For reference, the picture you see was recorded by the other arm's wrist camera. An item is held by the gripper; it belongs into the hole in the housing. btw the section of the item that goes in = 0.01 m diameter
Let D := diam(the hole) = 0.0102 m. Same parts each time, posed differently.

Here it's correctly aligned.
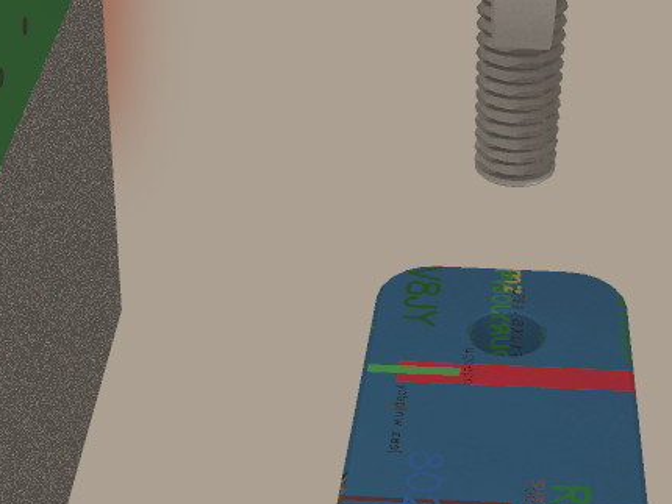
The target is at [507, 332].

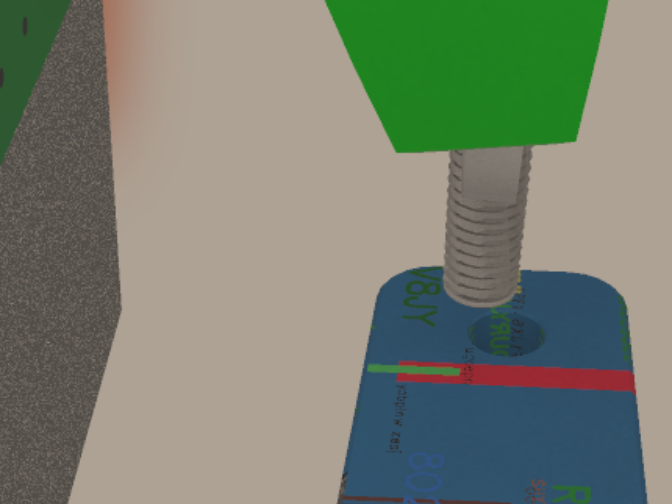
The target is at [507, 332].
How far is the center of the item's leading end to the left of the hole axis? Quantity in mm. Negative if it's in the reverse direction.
+3.8

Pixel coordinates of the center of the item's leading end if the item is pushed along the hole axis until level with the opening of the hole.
[478, 331]

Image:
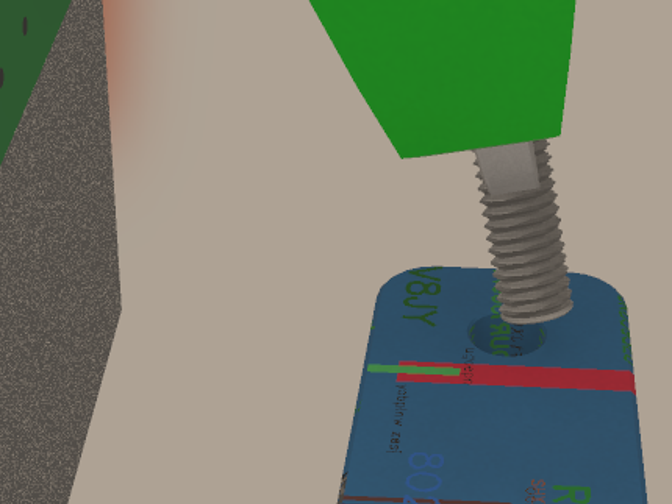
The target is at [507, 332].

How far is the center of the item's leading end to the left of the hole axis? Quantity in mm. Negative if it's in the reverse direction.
-3.9

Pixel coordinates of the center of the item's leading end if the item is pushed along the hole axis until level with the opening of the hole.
[535, 339]

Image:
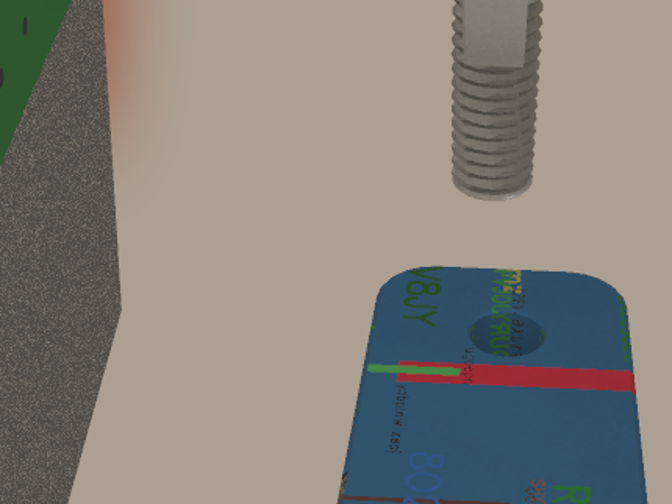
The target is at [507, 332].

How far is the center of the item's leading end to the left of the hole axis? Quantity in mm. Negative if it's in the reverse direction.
+2.7

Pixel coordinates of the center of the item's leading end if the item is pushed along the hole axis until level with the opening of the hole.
[487, 334]

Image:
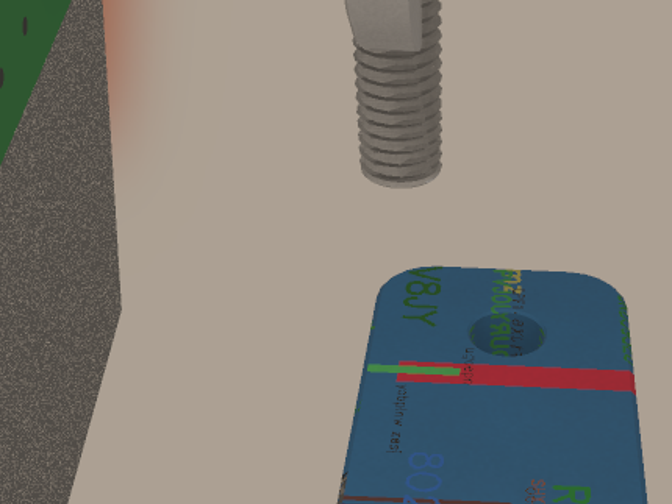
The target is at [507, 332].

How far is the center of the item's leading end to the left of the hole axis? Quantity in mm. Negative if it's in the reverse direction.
+13.7

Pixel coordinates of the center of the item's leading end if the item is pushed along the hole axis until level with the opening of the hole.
[405, 328]

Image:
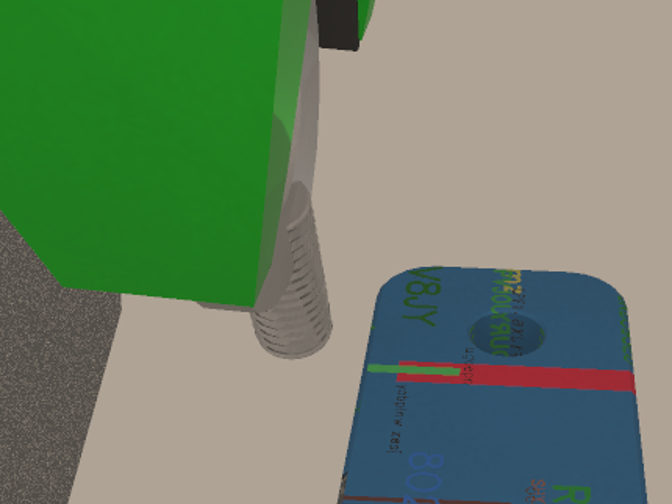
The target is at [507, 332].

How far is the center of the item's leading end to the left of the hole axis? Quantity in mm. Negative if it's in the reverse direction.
+28.0

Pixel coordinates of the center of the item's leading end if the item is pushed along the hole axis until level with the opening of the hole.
[296, 350]

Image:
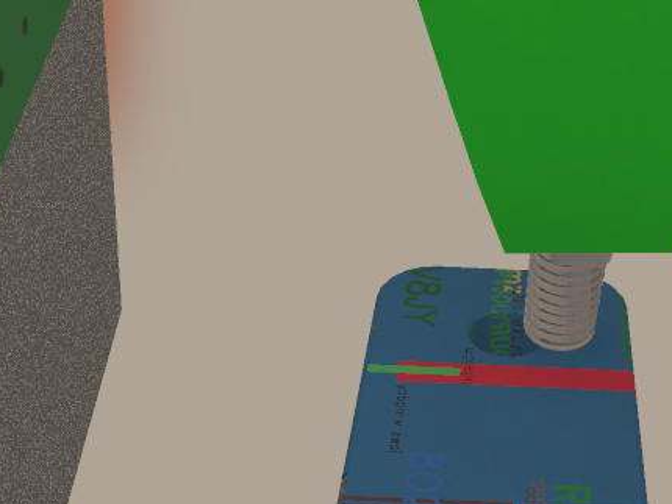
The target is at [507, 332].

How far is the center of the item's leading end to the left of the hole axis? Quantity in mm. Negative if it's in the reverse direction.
-6.9

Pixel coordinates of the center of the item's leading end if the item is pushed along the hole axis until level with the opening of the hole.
[558, 332]

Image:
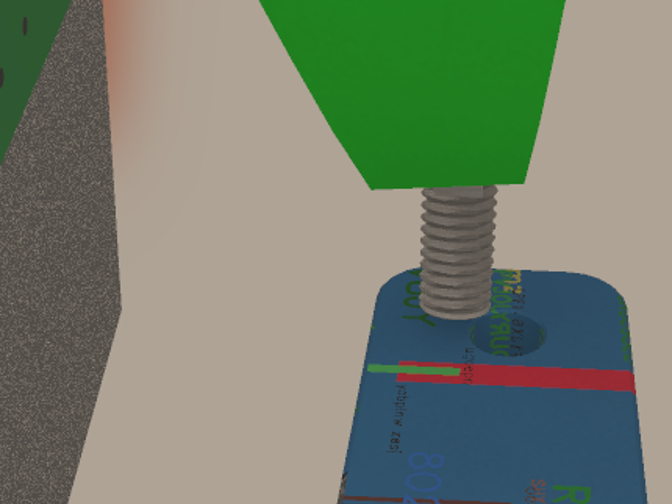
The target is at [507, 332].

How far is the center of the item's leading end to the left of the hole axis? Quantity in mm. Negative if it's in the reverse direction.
+7.2

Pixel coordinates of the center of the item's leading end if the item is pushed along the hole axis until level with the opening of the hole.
[454, 317]
